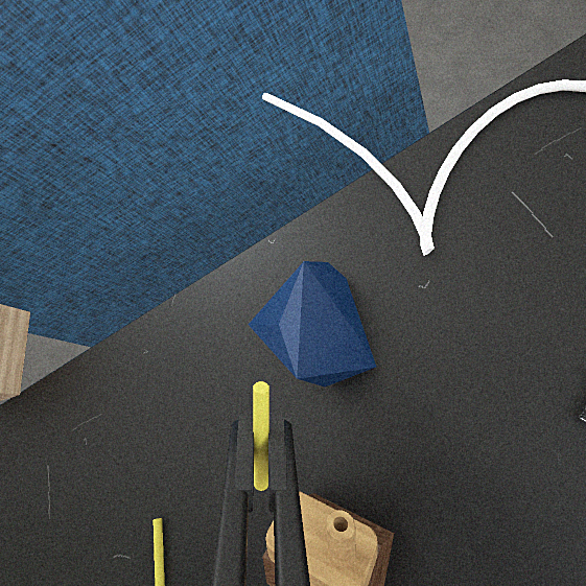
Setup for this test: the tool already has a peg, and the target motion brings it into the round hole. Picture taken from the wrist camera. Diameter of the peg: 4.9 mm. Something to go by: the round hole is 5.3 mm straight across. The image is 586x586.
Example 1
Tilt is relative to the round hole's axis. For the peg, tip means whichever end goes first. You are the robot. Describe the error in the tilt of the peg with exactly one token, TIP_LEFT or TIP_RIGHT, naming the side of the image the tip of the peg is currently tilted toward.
TIP_LEFT

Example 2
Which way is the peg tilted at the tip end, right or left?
Left

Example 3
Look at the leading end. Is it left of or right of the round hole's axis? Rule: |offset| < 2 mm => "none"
Left

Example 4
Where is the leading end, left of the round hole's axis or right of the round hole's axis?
Left

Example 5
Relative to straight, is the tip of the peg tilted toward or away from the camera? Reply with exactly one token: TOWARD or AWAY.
TOWARD

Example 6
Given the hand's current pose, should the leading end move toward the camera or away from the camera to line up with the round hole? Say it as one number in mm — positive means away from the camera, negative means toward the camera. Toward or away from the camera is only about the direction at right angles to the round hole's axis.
+3

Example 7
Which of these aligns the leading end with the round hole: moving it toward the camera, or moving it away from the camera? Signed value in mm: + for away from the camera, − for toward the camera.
+3

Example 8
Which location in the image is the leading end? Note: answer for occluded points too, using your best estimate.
(261, 484)

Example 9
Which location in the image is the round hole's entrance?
(340, 524)

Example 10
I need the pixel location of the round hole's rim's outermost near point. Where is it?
(341, 531)

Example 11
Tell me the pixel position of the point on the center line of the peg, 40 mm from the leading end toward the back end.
(261, 388)

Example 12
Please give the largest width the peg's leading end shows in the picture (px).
15 px

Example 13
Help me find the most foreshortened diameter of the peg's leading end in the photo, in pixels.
14 px

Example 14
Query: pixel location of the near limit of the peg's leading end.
(261, 491)

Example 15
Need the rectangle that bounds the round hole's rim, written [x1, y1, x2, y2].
[333, 516, 347, 531]

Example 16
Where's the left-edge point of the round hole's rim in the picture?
(333, 524)

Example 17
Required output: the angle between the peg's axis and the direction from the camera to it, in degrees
38°

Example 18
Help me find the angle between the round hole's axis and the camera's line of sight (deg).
32°

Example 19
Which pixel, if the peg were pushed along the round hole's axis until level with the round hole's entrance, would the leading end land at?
(269, 539)

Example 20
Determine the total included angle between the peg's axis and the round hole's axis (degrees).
6°
